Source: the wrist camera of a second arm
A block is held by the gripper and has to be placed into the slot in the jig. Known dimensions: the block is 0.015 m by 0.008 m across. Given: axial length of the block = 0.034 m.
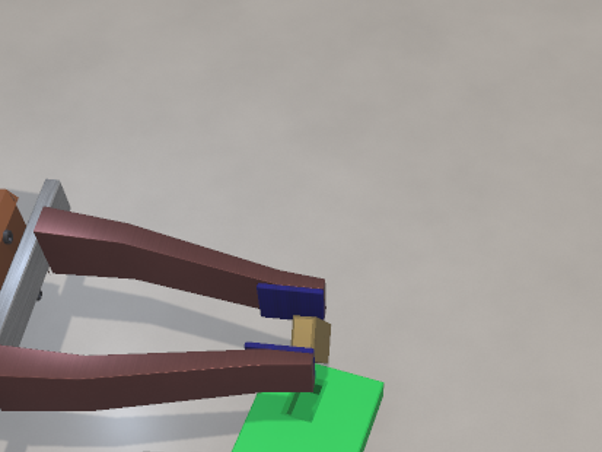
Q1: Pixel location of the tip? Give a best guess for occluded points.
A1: (319,343)
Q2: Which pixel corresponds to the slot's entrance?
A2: (304,397)
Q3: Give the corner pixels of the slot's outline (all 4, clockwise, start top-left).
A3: (300,377), (322,383), (308,418), (286,411)
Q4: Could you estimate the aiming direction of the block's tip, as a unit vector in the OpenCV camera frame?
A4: [0.11, -0.03, 0.99]
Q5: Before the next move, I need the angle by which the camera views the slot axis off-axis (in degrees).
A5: 31°
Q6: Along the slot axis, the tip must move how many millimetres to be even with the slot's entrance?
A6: 14.4 mm
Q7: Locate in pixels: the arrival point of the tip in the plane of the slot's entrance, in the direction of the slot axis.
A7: (320,364)
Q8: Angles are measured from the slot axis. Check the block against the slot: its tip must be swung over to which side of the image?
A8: Left
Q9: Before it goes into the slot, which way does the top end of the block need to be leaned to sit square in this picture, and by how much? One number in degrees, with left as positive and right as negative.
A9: -11°
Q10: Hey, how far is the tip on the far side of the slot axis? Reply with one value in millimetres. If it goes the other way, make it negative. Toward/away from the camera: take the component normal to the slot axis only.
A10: +15.0
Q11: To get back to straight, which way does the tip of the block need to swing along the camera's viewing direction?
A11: Toward the camera
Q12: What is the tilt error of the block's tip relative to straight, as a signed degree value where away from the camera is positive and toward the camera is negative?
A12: +31°
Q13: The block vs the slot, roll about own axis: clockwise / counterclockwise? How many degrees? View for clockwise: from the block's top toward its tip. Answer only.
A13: counterclockwise, 11°
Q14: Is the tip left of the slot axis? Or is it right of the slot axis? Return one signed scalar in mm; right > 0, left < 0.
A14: +7.2
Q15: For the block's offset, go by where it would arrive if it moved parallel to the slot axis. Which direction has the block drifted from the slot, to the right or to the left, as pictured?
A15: It has drifted to the right.
